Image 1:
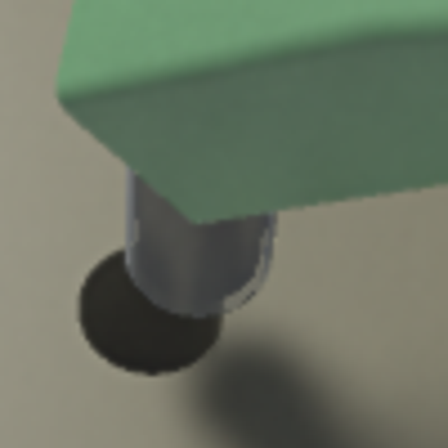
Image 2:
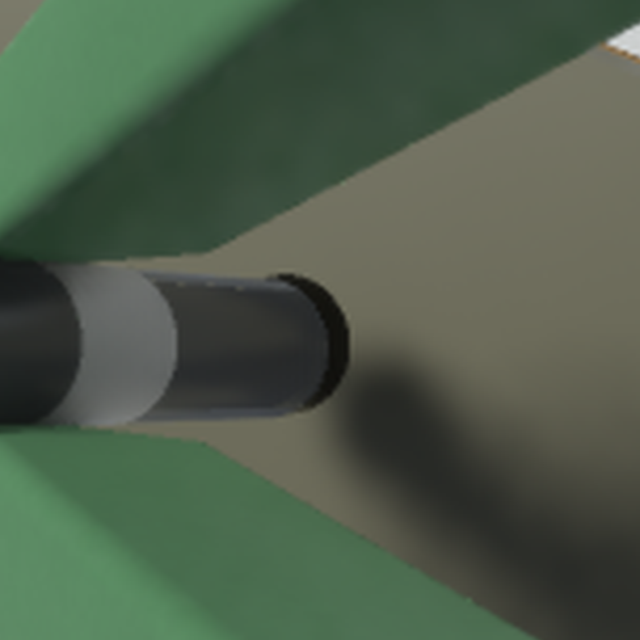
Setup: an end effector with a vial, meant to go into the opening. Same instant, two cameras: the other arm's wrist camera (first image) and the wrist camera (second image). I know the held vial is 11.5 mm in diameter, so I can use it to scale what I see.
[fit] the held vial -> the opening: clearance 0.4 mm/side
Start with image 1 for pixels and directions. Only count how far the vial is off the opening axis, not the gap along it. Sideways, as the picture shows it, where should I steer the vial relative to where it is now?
Further left
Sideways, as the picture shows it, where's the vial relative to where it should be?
Too far right
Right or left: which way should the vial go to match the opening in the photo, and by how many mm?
Left, 3.4 mm
